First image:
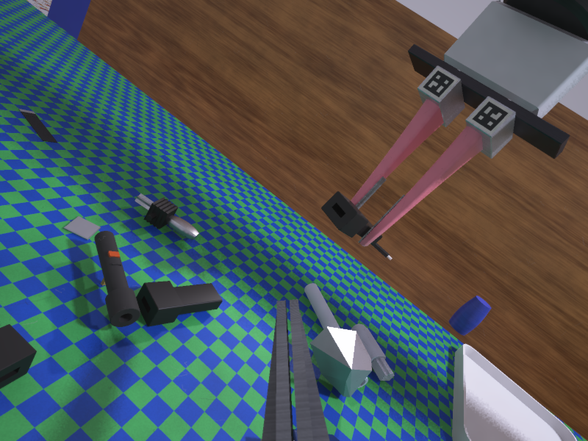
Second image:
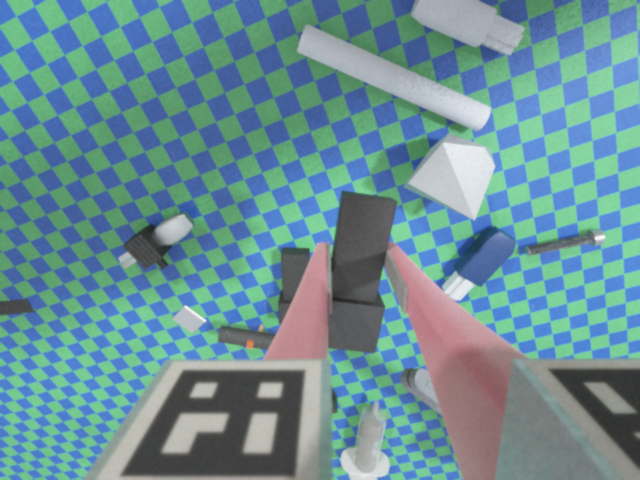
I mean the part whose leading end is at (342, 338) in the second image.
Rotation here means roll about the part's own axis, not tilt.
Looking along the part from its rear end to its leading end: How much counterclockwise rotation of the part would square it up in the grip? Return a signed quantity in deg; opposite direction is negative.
-3
